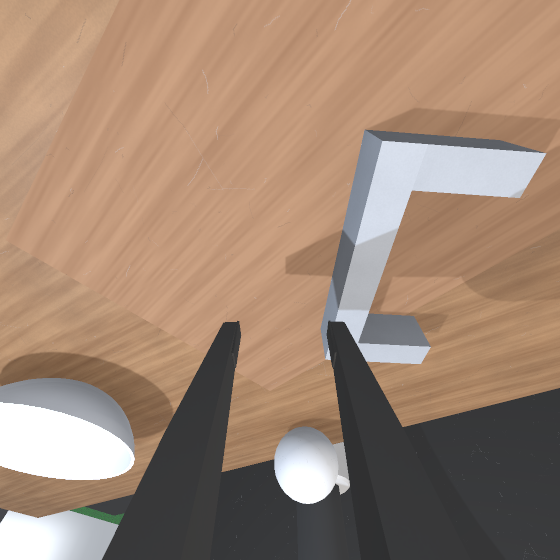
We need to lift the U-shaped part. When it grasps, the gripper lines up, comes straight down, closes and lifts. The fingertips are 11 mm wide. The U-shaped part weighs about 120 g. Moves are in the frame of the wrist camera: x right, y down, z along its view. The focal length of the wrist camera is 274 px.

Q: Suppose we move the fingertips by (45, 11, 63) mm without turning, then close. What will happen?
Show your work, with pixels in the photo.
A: Open fingertips: (311, 328) and (372, 328)
Their height above the table: 6 mm
Way in: a finger hits the U-shaped part at (383, 347).
Answer: A finger hits the U-shaped part on the way in.

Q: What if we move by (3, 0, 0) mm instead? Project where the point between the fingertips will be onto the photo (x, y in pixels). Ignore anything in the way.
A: (290, 327)

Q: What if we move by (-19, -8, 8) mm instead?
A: (250, 311)

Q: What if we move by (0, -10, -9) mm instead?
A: (284, 309)

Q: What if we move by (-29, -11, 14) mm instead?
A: (232, 303)
